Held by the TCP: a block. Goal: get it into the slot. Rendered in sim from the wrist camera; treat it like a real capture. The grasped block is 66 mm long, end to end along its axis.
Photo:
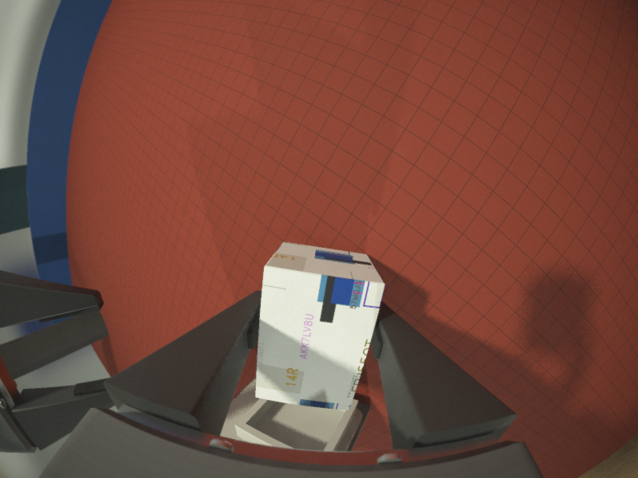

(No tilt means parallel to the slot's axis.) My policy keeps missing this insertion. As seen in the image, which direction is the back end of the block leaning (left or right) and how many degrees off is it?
Right, 4.5 degrees
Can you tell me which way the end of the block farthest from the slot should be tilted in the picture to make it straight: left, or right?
Left
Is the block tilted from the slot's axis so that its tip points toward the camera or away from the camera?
Toward
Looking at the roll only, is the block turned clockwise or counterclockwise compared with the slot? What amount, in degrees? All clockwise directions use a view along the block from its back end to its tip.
23.0° counterclockwise
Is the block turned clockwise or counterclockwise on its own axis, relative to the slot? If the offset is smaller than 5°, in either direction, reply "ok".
Counterclockwise
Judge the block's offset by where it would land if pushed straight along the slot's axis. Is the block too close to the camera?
No.
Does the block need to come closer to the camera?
Yes.
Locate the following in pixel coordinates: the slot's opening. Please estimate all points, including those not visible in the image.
(299, 415)
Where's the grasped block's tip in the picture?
(305, 376)
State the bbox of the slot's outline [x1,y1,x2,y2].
[245, 379, 349, 458]
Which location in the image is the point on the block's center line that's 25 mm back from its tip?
(311, 339)
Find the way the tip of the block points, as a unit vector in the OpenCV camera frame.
[-0.15, 0.97, 0.19]
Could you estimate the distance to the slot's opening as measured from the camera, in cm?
16.9 cm
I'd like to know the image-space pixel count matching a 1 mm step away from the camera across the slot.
1.3
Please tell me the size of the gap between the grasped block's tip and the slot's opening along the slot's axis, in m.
0.0325
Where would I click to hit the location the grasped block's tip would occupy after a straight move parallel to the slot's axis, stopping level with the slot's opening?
(303, 412)
